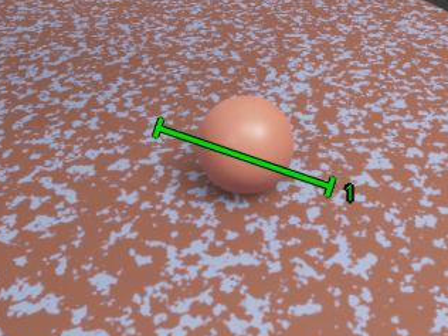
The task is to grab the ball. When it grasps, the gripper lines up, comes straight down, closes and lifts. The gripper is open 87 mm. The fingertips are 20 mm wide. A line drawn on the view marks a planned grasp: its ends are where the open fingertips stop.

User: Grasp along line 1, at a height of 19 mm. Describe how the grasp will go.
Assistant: It's held firmly, and lifts cleanly.
